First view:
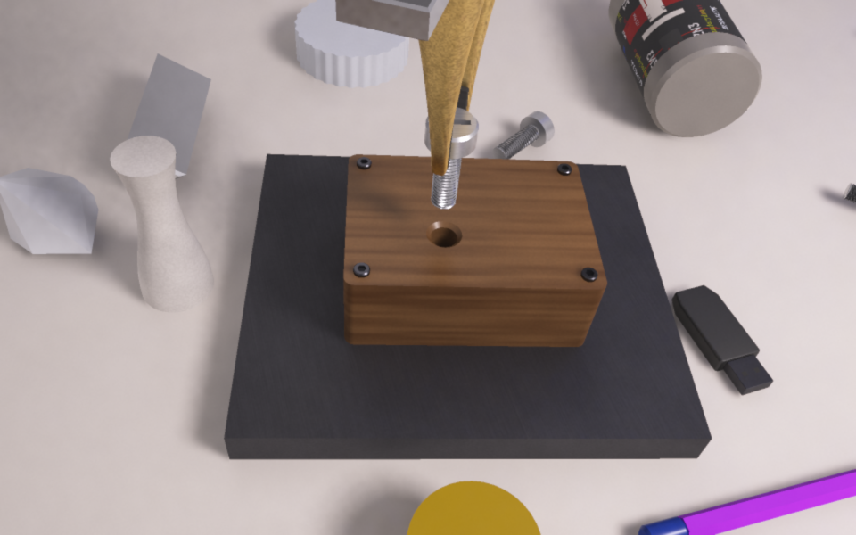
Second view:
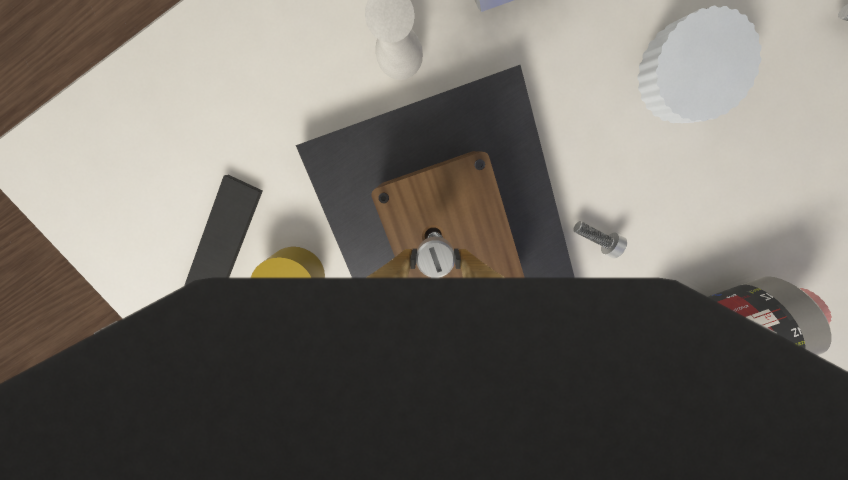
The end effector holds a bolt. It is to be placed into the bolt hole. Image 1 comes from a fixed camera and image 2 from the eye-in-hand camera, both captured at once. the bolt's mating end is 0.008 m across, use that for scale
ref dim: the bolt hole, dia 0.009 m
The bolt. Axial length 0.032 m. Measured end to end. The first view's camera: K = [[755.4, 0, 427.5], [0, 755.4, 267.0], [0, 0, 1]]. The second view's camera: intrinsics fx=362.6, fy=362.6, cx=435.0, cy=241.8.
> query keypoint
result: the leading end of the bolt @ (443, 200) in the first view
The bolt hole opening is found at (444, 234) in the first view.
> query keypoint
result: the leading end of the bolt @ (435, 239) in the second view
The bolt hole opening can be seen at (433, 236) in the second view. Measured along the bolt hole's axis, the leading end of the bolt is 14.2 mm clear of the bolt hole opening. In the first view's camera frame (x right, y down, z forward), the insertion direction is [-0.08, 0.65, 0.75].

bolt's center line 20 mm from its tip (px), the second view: (435, 251)
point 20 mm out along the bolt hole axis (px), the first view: (450, 189)
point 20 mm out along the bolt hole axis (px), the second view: (434, 246)
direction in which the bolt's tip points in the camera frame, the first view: [-0.07, 0.63, 0.77]
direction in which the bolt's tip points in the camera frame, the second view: [-0.01, -0.25, 0.97]
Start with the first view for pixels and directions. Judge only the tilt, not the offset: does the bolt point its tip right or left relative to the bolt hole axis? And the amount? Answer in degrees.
0 deg
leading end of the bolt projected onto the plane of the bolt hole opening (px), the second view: (434, 233)
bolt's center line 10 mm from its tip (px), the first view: (446, 177)
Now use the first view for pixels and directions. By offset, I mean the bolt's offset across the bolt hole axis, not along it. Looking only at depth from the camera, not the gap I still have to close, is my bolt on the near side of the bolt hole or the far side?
It's on the far side.
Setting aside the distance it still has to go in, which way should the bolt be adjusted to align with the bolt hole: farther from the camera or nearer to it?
Nearer
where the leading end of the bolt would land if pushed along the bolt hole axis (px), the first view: (439, 231)
